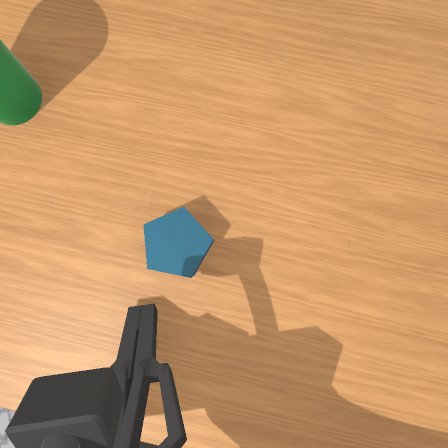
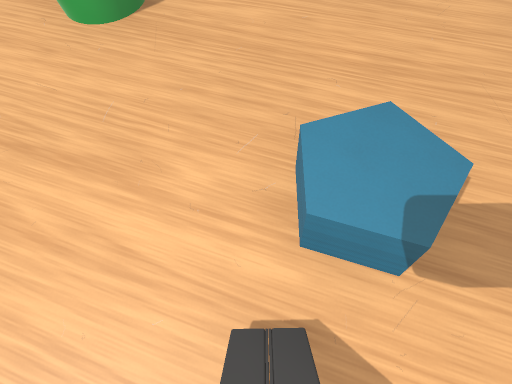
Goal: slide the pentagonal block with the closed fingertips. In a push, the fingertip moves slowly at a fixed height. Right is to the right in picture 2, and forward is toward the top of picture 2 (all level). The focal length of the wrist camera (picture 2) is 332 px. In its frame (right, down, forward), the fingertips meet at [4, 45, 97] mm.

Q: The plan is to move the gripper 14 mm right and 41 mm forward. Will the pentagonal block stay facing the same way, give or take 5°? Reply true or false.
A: false
